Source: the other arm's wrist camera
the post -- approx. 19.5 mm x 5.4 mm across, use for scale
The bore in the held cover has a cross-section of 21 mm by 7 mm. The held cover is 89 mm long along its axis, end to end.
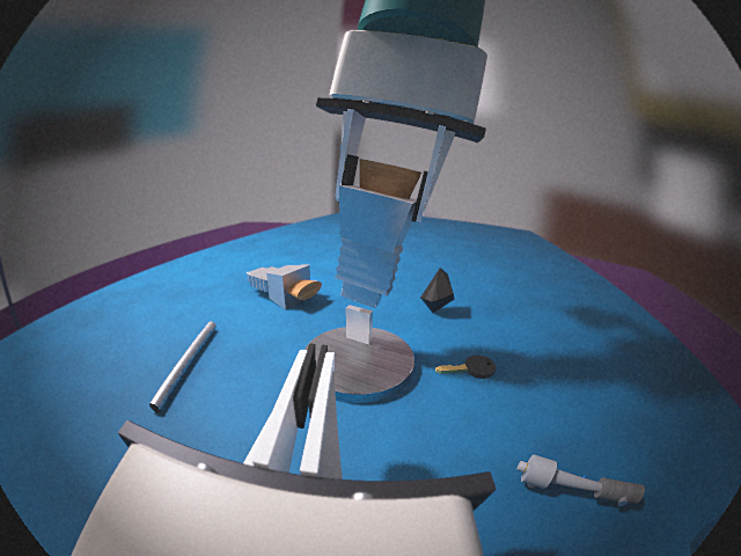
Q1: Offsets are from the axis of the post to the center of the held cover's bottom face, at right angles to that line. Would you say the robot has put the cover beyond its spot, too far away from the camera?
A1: No

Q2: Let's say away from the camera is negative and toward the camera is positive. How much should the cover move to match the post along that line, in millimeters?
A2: -6.9 mm

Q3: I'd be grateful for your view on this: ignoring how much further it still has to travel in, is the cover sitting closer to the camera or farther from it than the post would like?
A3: closer

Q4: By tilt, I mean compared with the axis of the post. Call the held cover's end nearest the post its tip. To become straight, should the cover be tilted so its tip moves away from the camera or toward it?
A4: It should be tilted so its tip moves toward the camera.

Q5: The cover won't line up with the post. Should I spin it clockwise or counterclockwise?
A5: Spin it 7.7° clockwise.

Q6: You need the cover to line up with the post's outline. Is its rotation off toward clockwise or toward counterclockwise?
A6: It's off toward counterclockwise.

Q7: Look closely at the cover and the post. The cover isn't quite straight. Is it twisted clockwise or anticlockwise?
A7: anticlockwise

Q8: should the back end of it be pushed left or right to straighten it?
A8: left

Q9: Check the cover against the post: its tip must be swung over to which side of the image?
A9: Right

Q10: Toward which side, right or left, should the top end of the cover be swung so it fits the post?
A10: left
